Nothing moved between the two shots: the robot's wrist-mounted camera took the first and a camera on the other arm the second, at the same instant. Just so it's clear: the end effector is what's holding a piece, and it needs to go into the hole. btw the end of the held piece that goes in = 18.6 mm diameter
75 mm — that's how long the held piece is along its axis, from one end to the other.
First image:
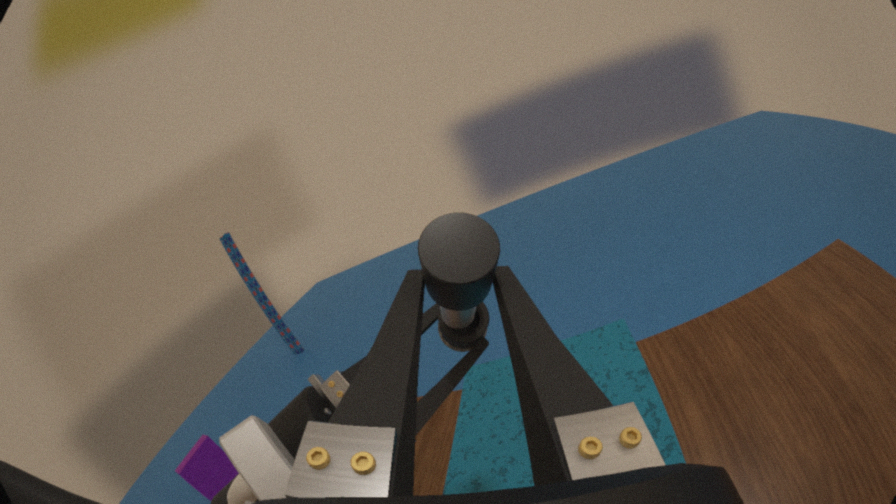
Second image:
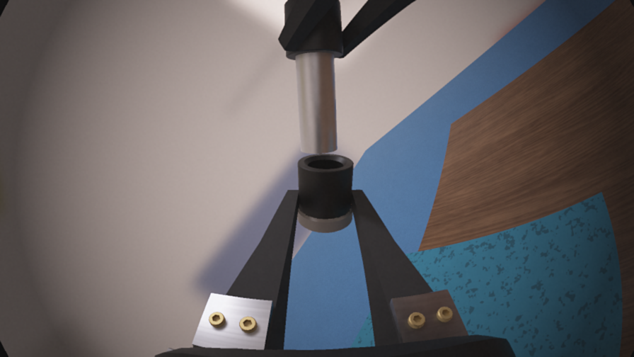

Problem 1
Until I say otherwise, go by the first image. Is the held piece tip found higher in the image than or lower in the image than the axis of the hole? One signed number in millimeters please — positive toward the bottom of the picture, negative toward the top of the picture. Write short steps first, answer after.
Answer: Tip at (457, 312), hole at (463, 317)
Gap along the axis ≈ 7.0 mm
Pushed straight in, it lands at (457, 315)
Its miss has a component of 2.5 px toward the top of the picture
Scale that way ≈ 1.7 px/mm
Offset = 2.5 / 1.7 = 1.5 mm
Answer: -1.5

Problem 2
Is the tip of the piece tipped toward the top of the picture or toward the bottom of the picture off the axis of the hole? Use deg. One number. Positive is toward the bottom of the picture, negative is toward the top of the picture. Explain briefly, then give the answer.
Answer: Tip at (457, 312)
50 mm back along its center line: (458, 276)
If it were straight, that would be at (459, 283)
The difference has a component of 7.6 px toward the top of the picture
At about 2.36 px/mm, that's 7.6 / 2.36 = 3.2 mm
Its back end leans asin(3.2 / 50) = 4° that way, so its tip points toward the bottom of the picture
Answer: 4
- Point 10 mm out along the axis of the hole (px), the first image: (464, 313)
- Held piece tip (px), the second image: (319, 149)
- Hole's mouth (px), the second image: (325, 161)
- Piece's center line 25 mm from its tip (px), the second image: (316, 99)
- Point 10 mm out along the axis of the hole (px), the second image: (325, 142)
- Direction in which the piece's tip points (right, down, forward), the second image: [0.04, 0.94, 0.35]
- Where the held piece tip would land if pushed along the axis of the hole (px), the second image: (319, 162)
